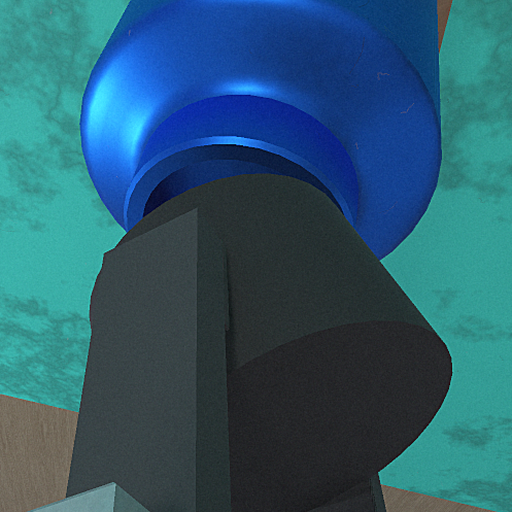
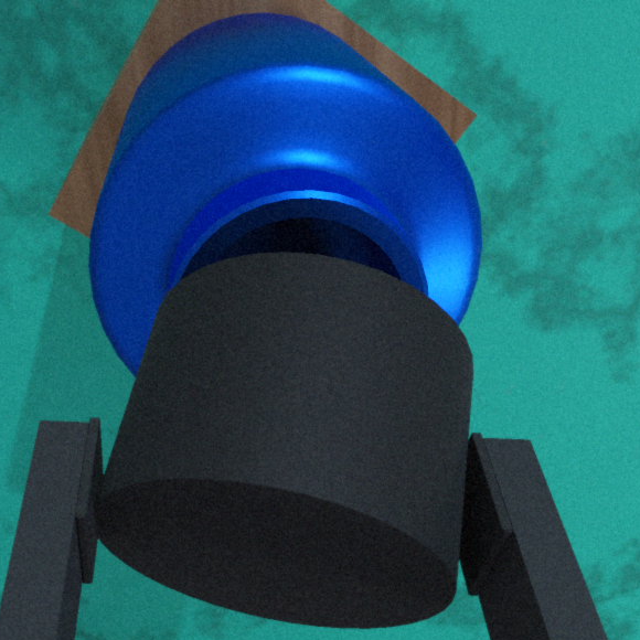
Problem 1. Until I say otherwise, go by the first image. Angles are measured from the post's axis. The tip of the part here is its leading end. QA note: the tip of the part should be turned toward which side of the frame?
Right

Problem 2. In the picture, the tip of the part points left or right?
left

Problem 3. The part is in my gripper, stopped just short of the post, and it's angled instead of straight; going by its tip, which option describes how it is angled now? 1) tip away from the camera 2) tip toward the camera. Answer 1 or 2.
1
